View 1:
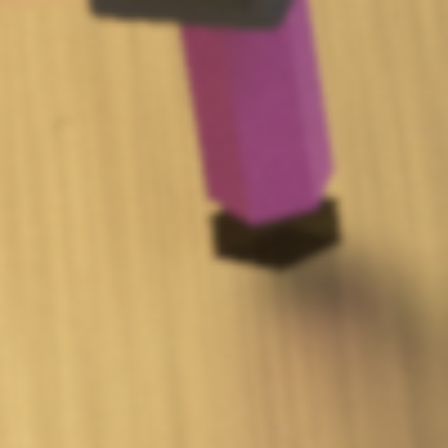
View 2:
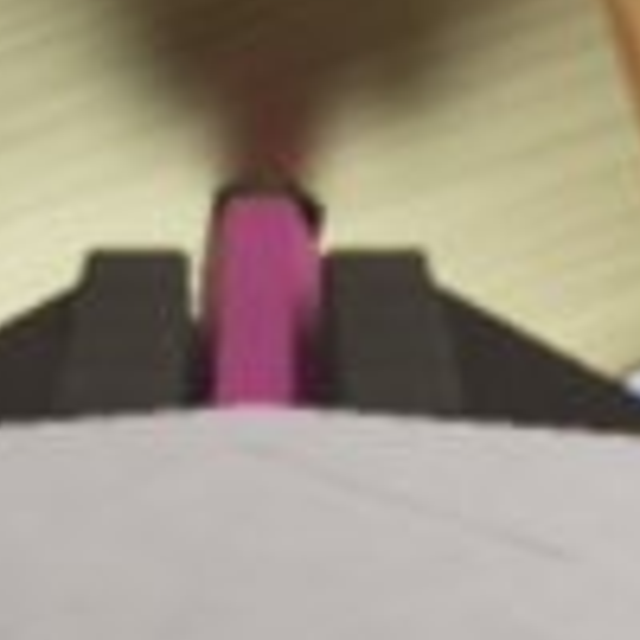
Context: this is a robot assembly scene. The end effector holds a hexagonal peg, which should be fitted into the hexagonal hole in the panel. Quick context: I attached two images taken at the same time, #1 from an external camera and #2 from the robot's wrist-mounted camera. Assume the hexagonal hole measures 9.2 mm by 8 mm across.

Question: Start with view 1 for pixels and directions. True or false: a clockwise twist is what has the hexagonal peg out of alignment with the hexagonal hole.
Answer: True
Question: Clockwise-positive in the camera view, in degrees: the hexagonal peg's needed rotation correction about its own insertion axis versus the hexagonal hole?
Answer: -20°
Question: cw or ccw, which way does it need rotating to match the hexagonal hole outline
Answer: ccw
